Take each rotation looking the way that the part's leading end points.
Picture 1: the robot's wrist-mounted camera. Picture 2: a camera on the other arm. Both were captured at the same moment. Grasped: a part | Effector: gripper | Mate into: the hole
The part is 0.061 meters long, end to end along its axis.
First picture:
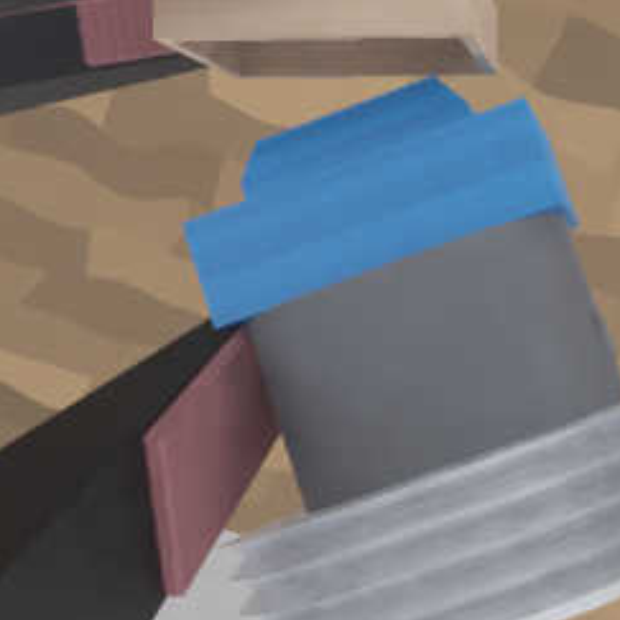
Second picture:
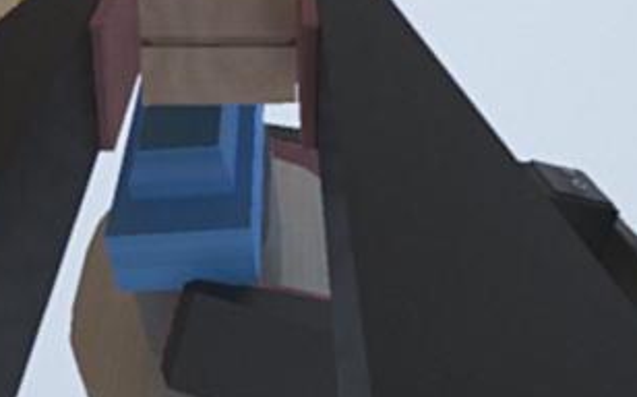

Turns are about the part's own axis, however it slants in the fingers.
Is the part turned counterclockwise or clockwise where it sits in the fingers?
counterclockwise
